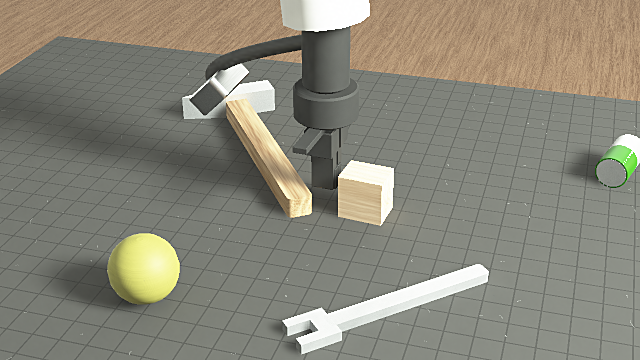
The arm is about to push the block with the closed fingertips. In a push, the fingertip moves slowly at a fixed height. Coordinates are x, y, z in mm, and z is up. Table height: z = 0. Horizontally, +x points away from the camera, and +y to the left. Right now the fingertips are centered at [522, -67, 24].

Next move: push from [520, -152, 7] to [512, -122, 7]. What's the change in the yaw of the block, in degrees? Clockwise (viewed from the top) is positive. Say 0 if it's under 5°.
0
